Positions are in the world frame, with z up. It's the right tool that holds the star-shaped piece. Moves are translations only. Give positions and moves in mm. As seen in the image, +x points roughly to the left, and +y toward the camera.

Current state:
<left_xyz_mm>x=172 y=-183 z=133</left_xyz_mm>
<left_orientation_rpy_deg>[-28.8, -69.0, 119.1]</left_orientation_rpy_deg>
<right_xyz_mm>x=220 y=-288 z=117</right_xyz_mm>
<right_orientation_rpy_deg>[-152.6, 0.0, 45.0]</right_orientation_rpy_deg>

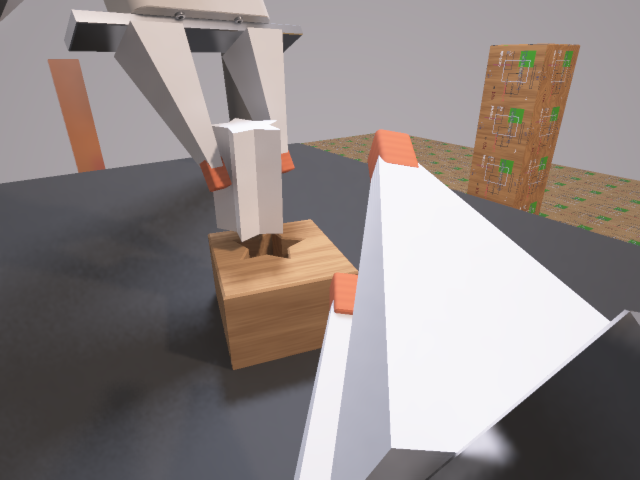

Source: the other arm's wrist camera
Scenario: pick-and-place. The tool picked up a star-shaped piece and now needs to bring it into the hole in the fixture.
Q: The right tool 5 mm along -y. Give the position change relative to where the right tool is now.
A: x=0 y=-5 z=0
